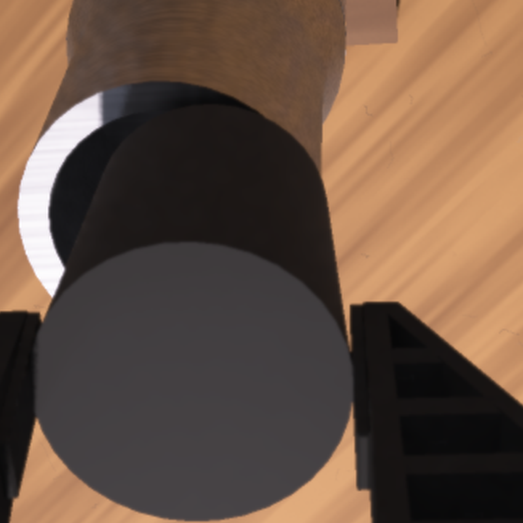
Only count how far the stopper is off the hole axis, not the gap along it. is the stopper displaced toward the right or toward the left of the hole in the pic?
toward the right
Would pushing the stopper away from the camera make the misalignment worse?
No
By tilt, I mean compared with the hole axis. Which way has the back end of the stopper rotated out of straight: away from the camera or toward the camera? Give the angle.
Toward the camera, 2°
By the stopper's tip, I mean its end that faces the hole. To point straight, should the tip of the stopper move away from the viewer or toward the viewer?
toward
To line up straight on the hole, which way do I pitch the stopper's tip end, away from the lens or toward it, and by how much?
Toward the lens, 2°
